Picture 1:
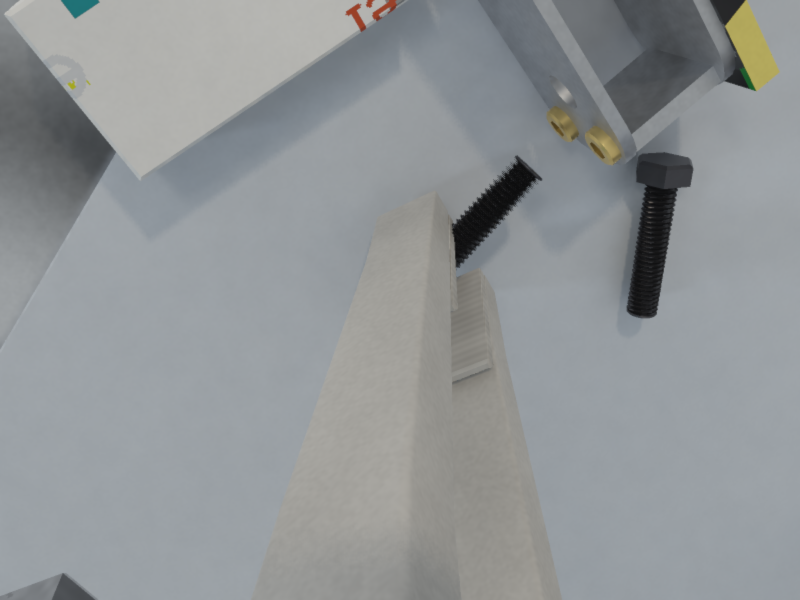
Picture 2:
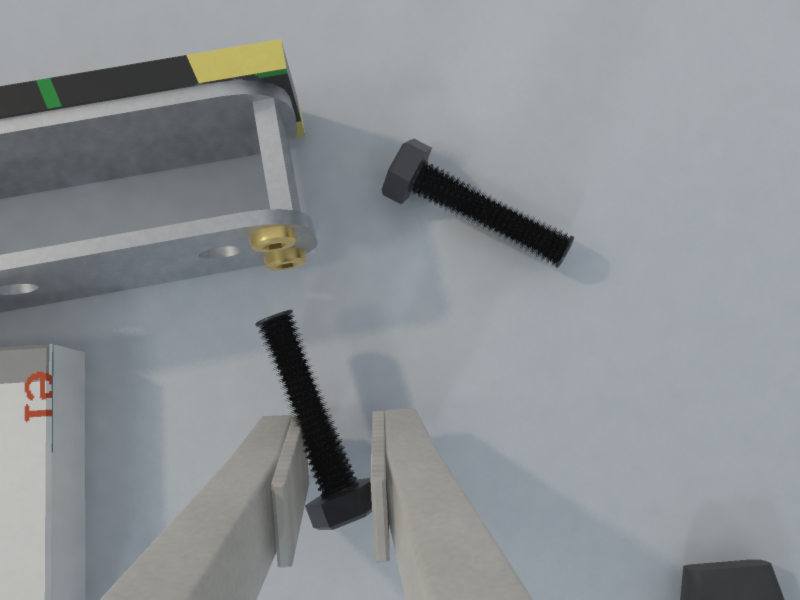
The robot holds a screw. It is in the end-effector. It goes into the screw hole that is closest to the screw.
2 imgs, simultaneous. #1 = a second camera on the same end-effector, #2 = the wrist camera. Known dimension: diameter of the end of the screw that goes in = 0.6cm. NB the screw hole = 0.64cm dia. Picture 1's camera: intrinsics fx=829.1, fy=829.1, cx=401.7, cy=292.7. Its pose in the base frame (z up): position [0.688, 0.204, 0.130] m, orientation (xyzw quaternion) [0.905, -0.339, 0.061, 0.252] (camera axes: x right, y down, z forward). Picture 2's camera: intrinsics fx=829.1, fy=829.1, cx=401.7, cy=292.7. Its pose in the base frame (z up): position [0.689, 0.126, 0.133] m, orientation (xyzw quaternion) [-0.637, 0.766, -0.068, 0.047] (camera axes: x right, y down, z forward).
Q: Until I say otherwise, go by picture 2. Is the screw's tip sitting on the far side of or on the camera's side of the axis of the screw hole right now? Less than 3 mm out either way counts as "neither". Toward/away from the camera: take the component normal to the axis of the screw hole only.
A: neither
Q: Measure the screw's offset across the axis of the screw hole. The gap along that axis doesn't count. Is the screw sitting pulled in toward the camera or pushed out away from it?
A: Pulled in toward the camera, 1.2 mm.
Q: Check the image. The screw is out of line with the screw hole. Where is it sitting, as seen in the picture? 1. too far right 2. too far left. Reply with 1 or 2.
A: 1
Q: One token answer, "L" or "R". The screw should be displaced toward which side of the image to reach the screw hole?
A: L
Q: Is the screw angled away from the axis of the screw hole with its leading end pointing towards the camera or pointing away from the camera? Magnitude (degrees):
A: Towards, 4.1°
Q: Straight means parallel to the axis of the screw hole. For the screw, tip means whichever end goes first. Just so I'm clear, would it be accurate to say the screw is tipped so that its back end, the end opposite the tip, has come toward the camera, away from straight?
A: No
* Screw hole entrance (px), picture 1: (563, 92)
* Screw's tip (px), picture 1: (529, 167)
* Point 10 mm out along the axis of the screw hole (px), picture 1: (512, 134)
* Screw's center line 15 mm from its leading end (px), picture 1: (465, 236)
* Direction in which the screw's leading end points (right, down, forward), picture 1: [0.66, -0.71, -0.23]
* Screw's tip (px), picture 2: (273, 316)
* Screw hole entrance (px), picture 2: (221, 252)
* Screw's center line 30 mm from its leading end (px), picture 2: (348, 512)
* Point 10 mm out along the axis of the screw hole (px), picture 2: (231, 319)
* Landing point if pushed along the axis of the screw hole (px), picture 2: (261, 244)
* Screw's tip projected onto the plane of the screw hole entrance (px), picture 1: (582, 122)
